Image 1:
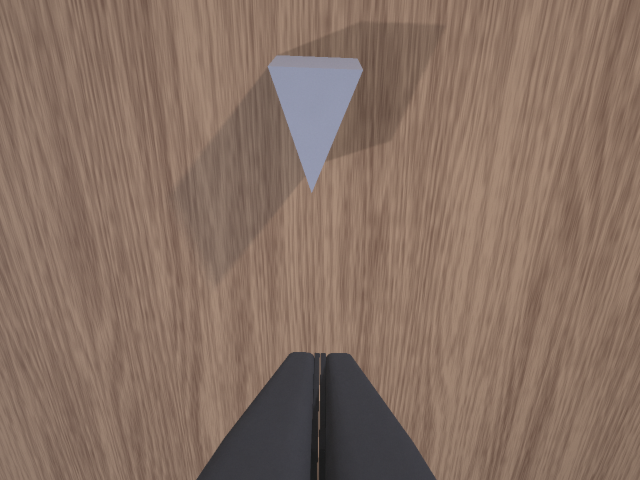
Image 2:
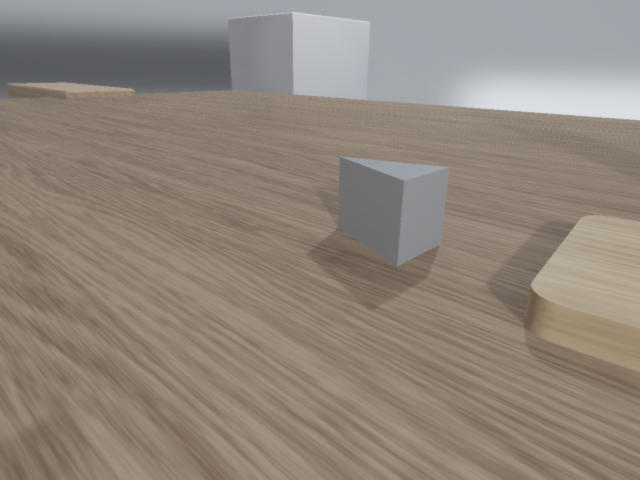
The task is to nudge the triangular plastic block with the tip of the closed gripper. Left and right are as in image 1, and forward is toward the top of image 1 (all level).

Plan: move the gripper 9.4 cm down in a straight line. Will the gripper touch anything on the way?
No.
